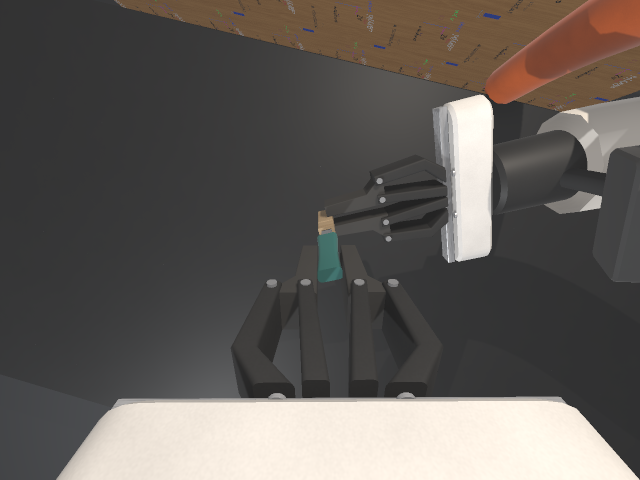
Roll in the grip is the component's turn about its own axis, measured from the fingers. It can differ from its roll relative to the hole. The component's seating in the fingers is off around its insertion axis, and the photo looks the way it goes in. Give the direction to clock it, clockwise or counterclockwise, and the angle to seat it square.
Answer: clockwise, 14°
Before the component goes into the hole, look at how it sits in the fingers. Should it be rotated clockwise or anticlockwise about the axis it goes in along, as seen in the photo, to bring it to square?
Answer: It should be rotated clockwise.
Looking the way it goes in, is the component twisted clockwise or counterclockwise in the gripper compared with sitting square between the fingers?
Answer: It's twisted counterclockwise in the gripper.
